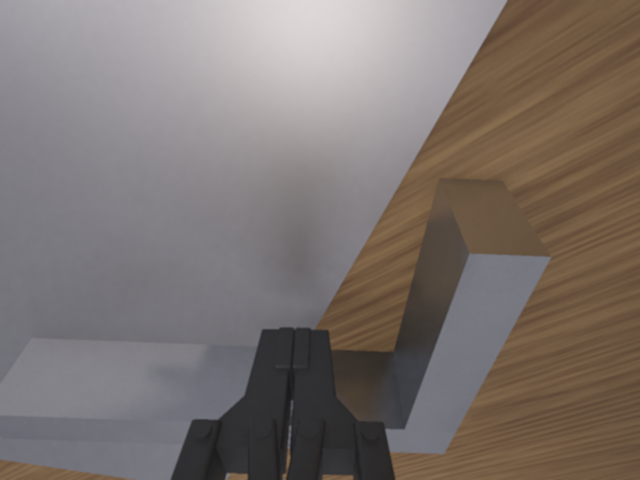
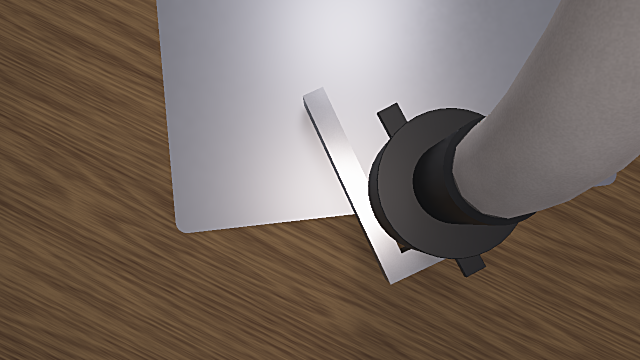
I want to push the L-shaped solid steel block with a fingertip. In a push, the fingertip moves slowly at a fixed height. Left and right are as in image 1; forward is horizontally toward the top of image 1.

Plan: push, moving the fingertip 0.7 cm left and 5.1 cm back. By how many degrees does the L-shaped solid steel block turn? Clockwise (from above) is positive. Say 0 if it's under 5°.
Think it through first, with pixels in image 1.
The push goes from [296, 344] to [285, 420].
In image 1, it goes mostly down.
The center of mass is at [292, 372]. Projected to the push's height, it's at [292, 379].
The push's line passes through the center of mass.
Pushing down, through the center of mass, slides it with almost no turn.
Answer: 0

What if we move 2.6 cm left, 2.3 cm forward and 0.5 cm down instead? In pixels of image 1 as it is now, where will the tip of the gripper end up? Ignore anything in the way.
[207, 284]

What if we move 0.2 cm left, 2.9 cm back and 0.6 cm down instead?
[295, 377]

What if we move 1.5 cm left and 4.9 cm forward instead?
[228, 224]
